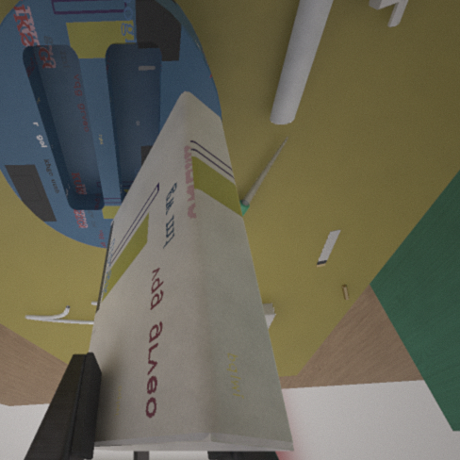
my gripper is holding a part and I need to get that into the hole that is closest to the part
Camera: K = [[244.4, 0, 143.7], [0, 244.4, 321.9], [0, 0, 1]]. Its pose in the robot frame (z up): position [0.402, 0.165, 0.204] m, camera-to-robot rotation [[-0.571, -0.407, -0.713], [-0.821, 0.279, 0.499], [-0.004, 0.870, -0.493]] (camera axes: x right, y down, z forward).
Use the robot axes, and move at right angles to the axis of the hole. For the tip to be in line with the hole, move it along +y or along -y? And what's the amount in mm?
+y, 7 mm
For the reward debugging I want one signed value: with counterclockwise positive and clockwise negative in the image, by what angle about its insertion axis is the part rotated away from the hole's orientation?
-30.7°
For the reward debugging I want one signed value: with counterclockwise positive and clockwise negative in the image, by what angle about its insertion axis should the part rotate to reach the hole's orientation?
30.7°
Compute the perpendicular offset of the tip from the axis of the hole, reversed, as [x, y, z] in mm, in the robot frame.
[9.3, 6.6, 0.0]
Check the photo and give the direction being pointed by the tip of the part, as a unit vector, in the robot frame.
[-0.03, -0.04, -1.00]
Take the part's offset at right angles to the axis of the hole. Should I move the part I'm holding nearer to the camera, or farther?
I should move it nearer.
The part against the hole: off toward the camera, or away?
away
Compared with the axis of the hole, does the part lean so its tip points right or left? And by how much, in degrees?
Right, 2.7°
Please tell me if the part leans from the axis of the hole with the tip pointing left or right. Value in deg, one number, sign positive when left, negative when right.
-2.7
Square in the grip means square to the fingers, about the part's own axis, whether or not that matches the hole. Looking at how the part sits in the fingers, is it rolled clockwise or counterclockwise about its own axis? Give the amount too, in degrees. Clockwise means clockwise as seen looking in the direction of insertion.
Clockwise, 30.7°
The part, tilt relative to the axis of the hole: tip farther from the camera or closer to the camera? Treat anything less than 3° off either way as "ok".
ok
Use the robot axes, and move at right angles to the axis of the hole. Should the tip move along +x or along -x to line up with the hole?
+x
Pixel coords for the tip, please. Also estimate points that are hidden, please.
[155, 182]
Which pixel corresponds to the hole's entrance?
[137, 146]
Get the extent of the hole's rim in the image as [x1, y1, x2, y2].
[103, 41, 162, 209]
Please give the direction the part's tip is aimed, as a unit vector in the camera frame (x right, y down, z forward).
[0.05, -0.87, 0.49]
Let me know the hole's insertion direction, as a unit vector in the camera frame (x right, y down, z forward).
[0.00, -0.87, 0.49]
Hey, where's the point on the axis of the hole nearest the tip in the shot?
[136, 175]
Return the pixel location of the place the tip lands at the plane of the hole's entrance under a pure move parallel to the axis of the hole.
[155, 153]
